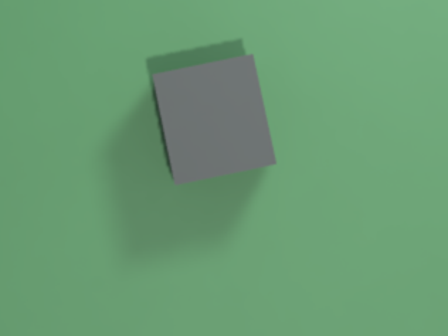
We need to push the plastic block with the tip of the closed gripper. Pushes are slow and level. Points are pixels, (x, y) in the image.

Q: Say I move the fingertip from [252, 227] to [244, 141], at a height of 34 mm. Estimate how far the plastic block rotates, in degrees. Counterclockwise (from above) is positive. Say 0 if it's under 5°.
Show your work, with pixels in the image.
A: In the image, it goes mostly up.
The center of mass is at [212, 121].
The push's line passes right of the center of mass.
Pushing up, right of the center of mass, turns it counterclockwise.
Answer: 15
